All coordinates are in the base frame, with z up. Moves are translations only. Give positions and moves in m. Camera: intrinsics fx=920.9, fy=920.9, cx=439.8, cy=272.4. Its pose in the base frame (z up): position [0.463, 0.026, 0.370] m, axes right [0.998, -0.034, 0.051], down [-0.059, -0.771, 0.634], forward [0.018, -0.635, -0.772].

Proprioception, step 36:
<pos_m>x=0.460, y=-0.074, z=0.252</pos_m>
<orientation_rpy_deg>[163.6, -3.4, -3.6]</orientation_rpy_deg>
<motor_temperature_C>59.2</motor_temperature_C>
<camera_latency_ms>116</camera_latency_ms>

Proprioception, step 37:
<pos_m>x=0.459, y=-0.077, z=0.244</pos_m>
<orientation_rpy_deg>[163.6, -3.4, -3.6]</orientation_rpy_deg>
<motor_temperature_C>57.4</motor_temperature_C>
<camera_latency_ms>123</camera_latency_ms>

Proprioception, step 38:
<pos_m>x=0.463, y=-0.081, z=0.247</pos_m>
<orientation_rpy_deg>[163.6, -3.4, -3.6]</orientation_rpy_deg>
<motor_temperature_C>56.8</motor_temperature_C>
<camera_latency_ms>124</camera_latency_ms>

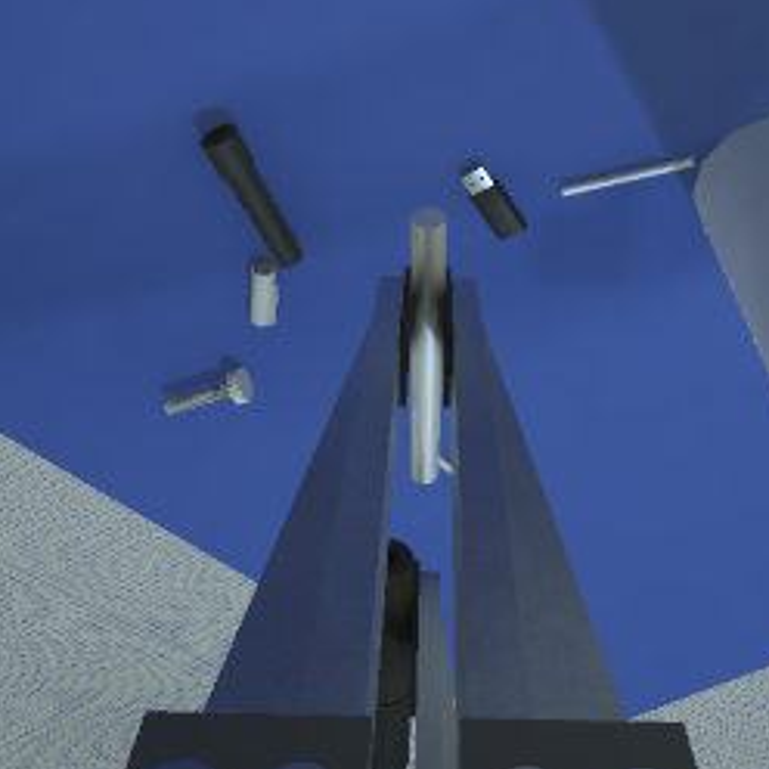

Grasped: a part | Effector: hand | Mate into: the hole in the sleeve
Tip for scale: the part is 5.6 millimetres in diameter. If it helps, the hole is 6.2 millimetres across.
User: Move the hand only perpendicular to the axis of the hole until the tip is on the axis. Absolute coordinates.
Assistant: x=0.455, y=-0.078, z=0.255
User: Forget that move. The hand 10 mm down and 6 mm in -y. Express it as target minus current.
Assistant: x=0.000, y=-0.006, z=-0.010
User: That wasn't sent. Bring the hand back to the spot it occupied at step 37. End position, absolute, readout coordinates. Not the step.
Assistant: x=0.459, y=-0.077, z=0.244
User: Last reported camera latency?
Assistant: 124 ms
